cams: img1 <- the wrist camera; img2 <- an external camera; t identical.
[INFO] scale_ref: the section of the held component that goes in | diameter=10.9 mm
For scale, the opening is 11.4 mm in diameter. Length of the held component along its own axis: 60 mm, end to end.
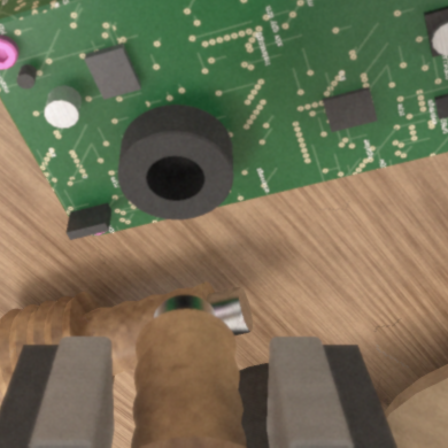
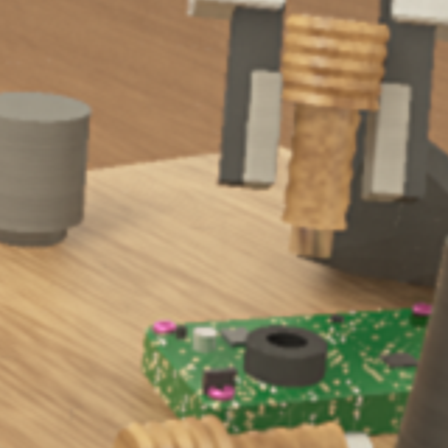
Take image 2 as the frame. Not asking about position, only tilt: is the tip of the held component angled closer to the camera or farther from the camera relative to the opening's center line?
closer
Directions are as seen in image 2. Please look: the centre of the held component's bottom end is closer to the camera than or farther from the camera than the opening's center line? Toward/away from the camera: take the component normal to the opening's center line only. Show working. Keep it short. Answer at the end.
Image 2: tip at [309, 253], opening at [287, 340]
Image 1: tip at [185, 318], opening at [175, 178]
Let g be the gap along the axis, d the offset away from image 2's camera, and s the offset to the right in image 2
s ≈ 3.4 mm
In image 2 it looks 22.8 mm out along the axis: 0.93 g + 0.38 d = 22.8
In image 1 it looks 24.1 mm out along the axis: 0.65 g - 0.76 d + 0.06 s = 24.1
Solving: g = 27.7 mm, d = -7.8 mm
Answer: closer
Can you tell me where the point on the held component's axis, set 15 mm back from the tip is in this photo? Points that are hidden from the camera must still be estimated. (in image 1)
[186, 379]
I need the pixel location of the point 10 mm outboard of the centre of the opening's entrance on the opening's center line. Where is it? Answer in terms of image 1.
[173, 214]
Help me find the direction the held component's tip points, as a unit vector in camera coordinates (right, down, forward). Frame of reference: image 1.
[-0.02, -0.50, 0.86]
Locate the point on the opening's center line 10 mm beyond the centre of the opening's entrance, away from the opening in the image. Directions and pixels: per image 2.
[290, 305]
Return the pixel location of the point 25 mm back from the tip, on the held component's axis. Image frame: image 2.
[321, 157]
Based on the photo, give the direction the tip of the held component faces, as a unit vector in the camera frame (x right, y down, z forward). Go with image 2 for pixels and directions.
[-0.12, 0.98, 0.13]
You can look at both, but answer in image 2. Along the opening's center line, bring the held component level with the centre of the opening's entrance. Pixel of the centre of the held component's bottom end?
[298, 352]
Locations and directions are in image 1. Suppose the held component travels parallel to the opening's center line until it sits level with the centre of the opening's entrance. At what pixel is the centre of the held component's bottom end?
[187, 210]
